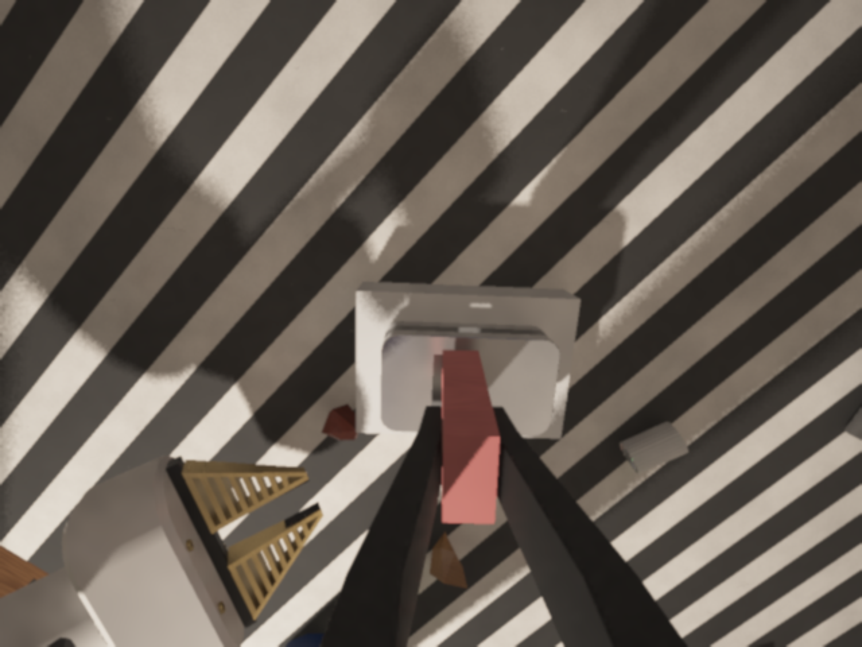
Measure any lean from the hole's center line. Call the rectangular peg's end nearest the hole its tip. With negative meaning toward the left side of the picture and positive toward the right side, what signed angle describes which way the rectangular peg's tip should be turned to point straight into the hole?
-3°
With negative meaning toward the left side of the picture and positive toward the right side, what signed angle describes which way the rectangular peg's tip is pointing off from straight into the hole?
+3°
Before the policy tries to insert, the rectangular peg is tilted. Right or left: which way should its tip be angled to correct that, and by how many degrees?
Left, 3 degrees
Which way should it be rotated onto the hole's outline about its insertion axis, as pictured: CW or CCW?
CW
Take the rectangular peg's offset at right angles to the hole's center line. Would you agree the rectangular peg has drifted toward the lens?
Yes
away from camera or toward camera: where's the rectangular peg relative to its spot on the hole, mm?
toward camera, 4.4 mm
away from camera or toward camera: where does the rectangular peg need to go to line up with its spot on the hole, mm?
away from camera, 4.4 mm
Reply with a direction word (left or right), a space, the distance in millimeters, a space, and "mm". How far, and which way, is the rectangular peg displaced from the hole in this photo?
right 5.0 mm
